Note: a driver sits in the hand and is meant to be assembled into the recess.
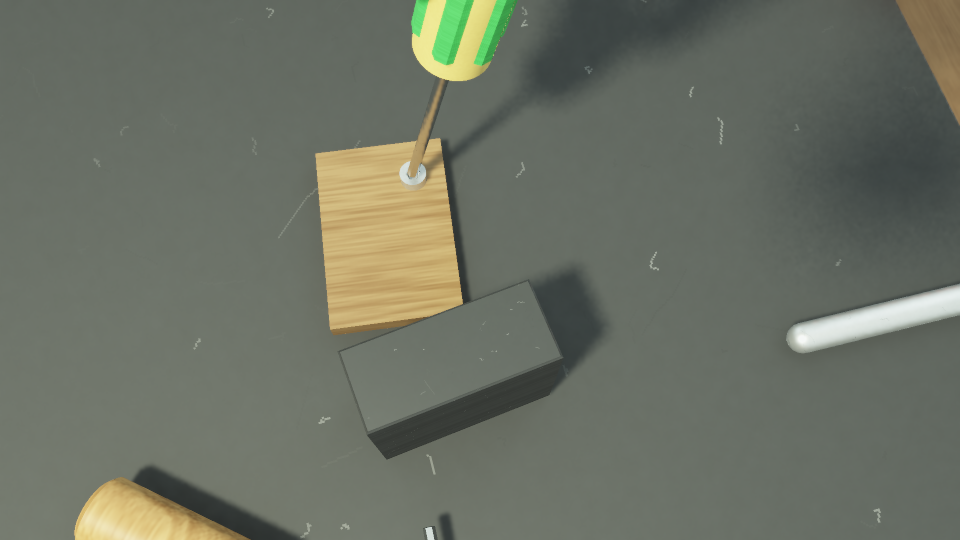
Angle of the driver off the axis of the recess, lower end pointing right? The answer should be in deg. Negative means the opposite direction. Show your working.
Lower end at [412, 173]
50 mm back along its center line: [439, 88]
If it were straight, that would be at [398, 91]
The difference has a component of 40.5 px right
At about 3.74 px/mm, that's 40.5 / 3.74 = 10.8 mm
Its top leans asin(10.8 / 50) = 12° that way, so its lower end points left
Answer: -12

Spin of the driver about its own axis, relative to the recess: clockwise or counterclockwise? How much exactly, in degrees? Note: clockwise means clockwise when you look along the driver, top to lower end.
8° clockwise

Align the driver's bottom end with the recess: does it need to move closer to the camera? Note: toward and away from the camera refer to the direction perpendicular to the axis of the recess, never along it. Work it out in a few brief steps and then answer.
Lower end at [412, 173], recess at [412, 172]
Gap along the axis ≈ 2.7 mm
Pushed straight in, it lands at [413, 176]
Its miss has a component of 4.0 px closer to the camera
Scale that way ≈ 2.79 px/mm
Offset = 4.0 / 2.79 = 1.4 mm
Answer: No
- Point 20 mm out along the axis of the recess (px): [407, 143]
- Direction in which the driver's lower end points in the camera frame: [-0.21, 0.35, 0.91]
